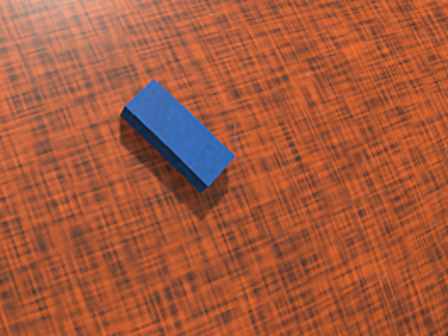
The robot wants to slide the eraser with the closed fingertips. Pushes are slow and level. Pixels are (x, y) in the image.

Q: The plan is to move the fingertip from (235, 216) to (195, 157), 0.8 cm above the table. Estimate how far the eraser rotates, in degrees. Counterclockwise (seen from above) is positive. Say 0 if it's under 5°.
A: 0
